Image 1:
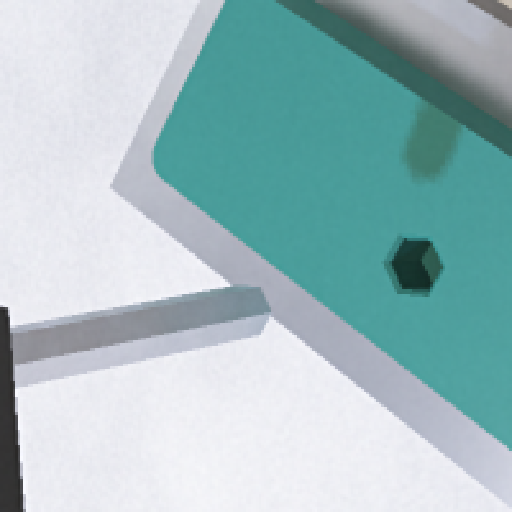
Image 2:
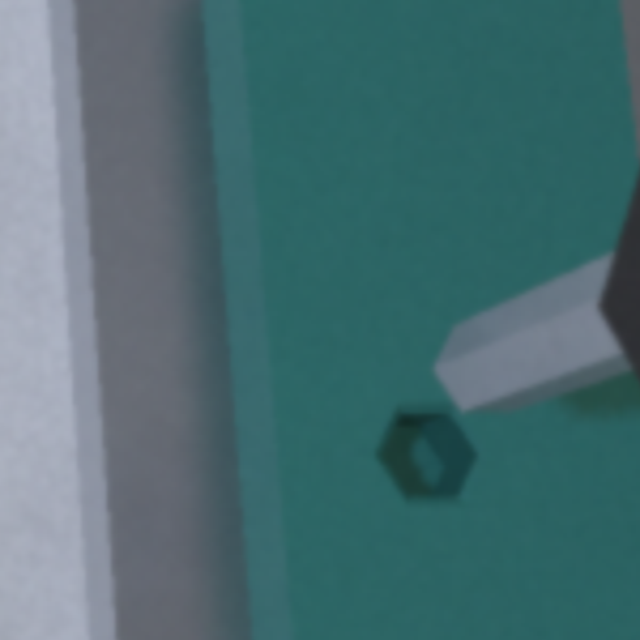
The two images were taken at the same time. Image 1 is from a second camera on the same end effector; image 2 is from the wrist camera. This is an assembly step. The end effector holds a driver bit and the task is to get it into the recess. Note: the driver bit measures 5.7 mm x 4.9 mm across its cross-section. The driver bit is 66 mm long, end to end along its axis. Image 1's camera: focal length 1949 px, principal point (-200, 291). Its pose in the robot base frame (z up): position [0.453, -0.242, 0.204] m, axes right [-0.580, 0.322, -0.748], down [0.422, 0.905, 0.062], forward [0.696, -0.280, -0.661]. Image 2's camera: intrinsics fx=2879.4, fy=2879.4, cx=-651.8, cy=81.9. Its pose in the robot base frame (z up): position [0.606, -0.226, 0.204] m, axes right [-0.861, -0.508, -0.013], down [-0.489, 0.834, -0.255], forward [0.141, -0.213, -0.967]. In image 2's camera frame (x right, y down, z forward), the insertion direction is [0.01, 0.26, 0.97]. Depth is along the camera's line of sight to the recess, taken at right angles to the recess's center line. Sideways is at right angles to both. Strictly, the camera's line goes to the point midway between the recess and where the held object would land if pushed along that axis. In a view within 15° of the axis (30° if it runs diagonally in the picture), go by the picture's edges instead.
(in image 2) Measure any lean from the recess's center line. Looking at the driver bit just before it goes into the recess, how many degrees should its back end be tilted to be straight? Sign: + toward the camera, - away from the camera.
-3°
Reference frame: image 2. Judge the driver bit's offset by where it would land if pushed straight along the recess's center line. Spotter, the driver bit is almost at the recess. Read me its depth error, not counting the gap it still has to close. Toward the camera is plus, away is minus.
+4.2 mm
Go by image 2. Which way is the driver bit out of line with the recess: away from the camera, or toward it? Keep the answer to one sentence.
It is out of line toward the camera.
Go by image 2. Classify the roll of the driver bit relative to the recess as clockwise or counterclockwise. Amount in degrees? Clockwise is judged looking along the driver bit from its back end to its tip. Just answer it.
0 degrees
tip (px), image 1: (250, 309)
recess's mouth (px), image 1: (413, 265)
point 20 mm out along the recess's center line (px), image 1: (306, 275)
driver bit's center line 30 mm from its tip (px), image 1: (54, 349)
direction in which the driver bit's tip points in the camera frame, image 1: [0.75, -0.11, 0.66]
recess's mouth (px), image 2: (432, 454)
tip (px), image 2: (481, 369)
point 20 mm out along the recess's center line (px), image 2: (553, 409)
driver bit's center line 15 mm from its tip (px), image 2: (575, 331)
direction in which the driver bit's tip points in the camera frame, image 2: [0.06, 0.23, 0.97]
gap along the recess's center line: 23.4 mm
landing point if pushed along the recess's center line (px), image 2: (349, 426)
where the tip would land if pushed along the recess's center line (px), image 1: (378, 295)
